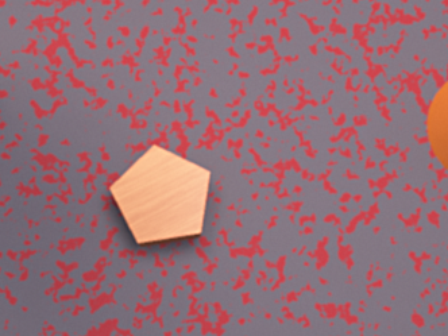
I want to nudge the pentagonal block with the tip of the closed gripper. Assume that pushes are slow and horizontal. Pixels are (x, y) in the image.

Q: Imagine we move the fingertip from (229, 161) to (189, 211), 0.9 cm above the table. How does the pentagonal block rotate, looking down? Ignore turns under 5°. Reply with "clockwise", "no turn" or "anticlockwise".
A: clockwise
